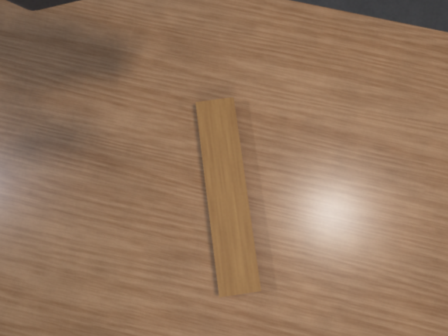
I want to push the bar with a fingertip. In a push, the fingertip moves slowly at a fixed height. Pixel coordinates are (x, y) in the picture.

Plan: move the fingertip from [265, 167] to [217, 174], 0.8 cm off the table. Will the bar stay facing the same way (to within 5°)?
No
